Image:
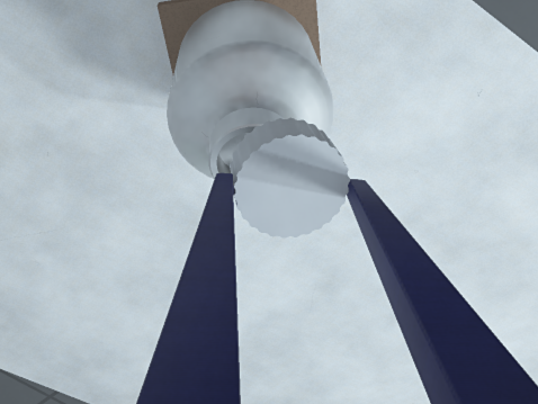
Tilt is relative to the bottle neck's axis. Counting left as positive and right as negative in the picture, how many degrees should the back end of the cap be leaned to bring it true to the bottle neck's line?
7.1°
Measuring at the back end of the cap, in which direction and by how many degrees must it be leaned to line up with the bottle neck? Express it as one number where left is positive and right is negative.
+7.1°
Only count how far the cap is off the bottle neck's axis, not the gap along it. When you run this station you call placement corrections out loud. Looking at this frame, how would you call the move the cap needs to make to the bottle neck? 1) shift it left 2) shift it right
1
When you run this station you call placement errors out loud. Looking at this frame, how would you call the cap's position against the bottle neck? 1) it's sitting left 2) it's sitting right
2
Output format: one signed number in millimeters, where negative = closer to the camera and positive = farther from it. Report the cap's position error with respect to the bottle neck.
-3
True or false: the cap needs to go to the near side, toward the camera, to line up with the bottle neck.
False
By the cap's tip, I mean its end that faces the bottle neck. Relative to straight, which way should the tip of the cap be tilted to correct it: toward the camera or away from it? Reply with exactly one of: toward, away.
toward
